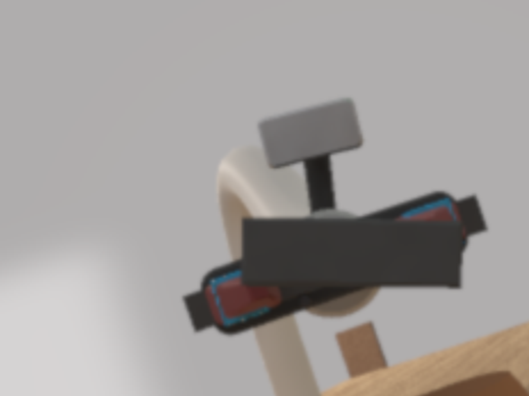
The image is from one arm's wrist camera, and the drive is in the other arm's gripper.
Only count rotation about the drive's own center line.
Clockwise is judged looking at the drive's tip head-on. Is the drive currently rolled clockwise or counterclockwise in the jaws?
clockwise
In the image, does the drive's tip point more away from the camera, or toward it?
toward
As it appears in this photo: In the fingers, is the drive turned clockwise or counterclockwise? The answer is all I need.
clockwise
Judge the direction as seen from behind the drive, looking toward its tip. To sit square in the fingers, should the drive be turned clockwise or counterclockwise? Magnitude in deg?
clockwise, 20°
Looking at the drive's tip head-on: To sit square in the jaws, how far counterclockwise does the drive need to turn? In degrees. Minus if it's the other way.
20
